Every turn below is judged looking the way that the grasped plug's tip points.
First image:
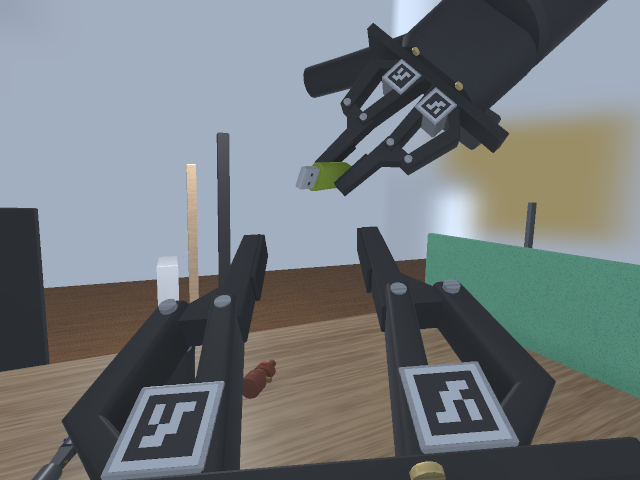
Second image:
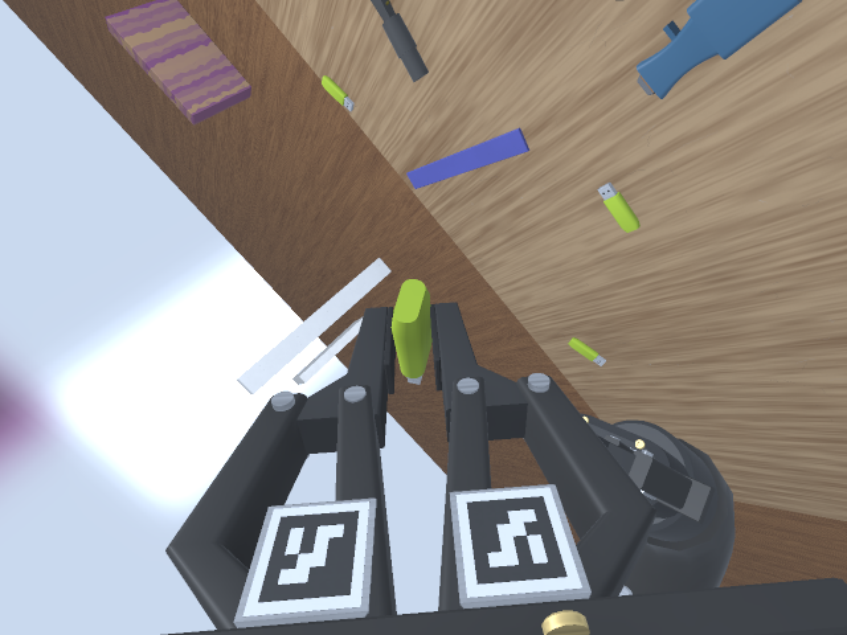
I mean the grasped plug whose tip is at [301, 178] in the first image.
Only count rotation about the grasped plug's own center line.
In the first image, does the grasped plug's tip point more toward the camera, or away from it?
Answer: toward

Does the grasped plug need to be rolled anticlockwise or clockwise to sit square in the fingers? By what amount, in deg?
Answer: anticlockwise, 16.9°

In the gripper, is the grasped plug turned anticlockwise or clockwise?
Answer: clockwise
